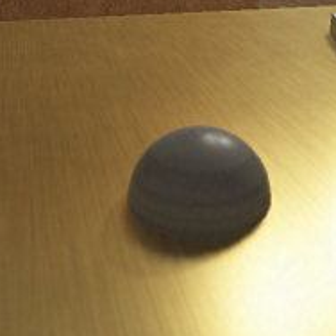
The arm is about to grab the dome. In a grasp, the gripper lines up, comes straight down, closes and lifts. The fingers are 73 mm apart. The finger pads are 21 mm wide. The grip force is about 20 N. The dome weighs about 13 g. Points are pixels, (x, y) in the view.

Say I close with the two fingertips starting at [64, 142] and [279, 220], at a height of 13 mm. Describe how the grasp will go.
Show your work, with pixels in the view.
Way in: clear.
The fingers overlap it by 7 mm from their tips.
They meet a corner or a slope.
That's too steep for friction to hold.
Answer: It slips out of the fingers as they lift.
